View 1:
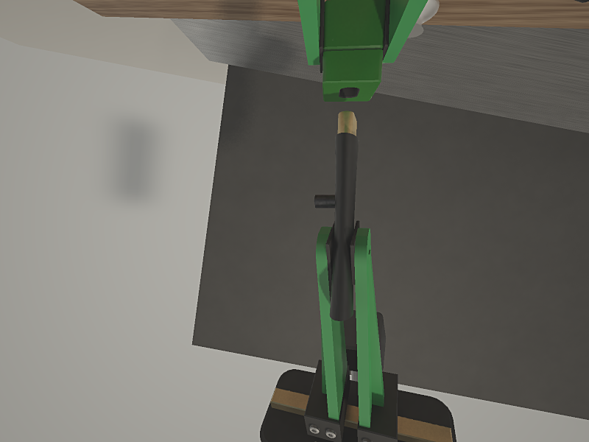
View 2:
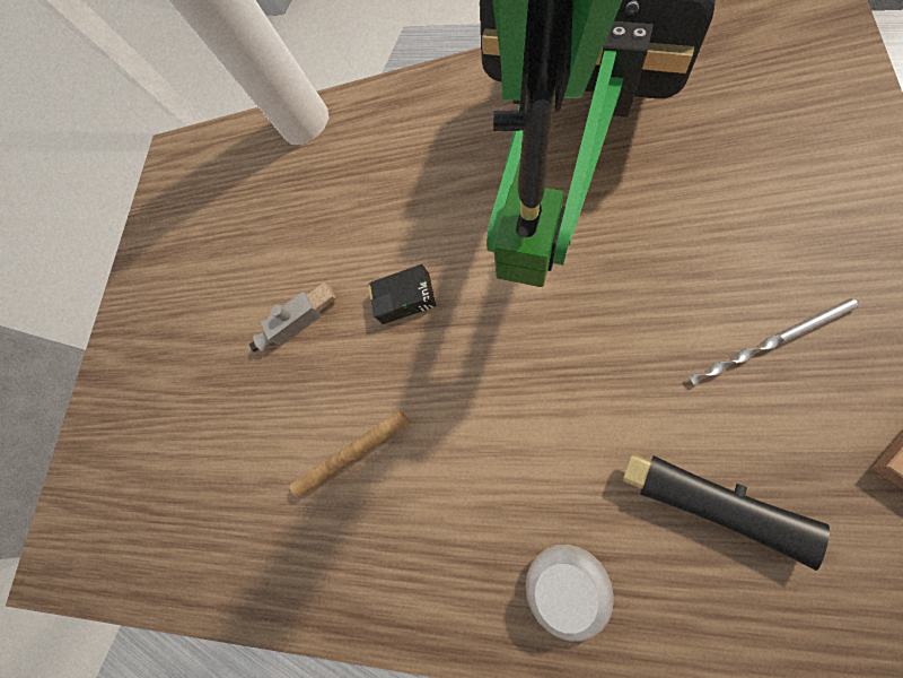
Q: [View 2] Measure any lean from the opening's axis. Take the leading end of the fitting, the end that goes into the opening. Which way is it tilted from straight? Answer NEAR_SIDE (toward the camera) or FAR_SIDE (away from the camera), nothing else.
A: NEAR_SIDE
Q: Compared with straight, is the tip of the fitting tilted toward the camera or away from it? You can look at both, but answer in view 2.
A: The tip is tilted 9° toward the camera.
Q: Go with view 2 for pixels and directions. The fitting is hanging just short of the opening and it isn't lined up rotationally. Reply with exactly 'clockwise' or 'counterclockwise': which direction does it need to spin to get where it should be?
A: clockwise
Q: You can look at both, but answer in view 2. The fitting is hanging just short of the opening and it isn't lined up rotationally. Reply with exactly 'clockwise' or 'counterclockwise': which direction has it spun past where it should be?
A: counterclockwise
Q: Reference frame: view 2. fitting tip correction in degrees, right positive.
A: 2
